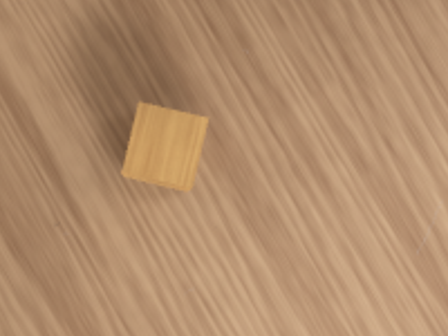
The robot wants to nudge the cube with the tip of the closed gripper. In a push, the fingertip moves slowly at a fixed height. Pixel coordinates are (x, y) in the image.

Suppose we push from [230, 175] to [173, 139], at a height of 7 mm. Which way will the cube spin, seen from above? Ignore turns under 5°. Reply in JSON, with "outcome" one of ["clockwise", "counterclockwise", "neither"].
{"outcome": "counterclockwise"}
